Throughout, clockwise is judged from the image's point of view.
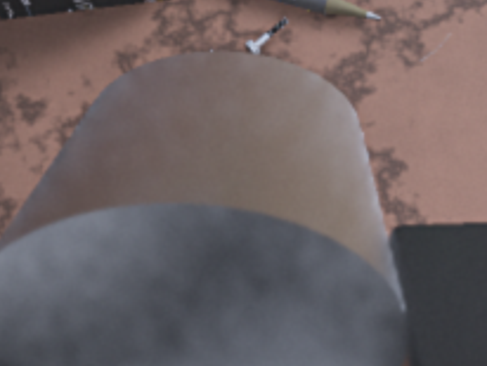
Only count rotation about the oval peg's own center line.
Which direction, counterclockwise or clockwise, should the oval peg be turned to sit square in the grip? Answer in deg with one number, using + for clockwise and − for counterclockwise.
-4.2
